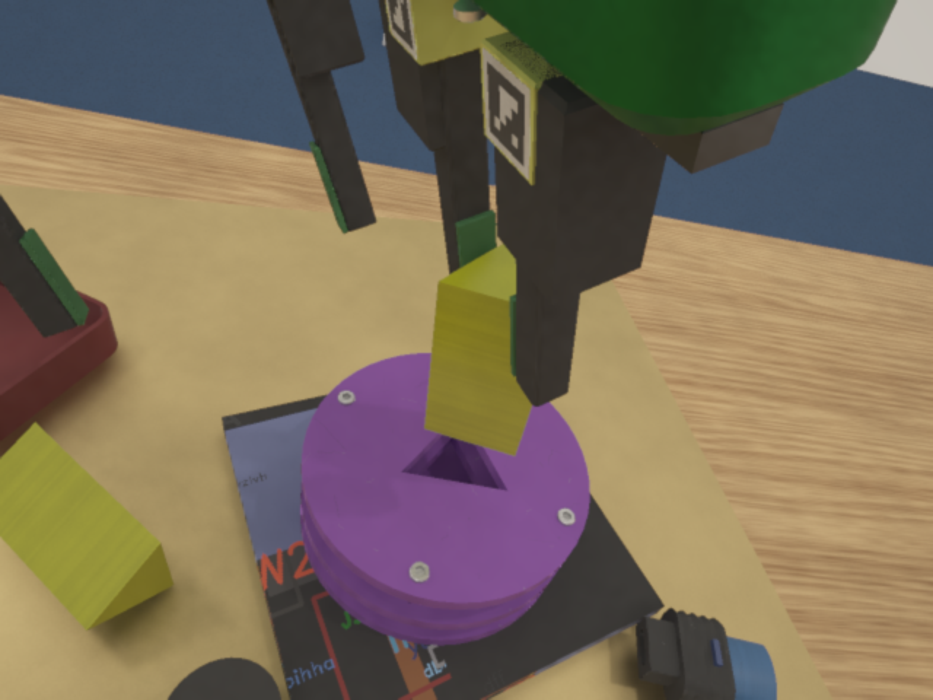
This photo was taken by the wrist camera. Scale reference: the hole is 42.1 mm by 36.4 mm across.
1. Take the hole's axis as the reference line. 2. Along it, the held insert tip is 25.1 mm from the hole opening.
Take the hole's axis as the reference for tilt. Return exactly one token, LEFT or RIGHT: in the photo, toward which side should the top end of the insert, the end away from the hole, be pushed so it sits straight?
RIGHT
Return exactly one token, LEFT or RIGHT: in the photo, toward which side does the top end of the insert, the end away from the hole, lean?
LEFT
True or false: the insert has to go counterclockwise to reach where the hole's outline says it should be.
True.
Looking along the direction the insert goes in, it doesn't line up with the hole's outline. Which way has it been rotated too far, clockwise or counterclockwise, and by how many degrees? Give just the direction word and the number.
clockwise 11
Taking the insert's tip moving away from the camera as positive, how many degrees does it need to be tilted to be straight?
-7°
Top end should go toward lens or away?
away
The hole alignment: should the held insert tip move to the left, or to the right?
left
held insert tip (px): (476, 420)
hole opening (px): (457, 455)
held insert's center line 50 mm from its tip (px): (495, 331)
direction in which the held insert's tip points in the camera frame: [-0.11, 0.64, 0.76]
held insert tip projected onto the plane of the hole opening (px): (462, 459)
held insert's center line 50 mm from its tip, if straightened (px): (511, 321)
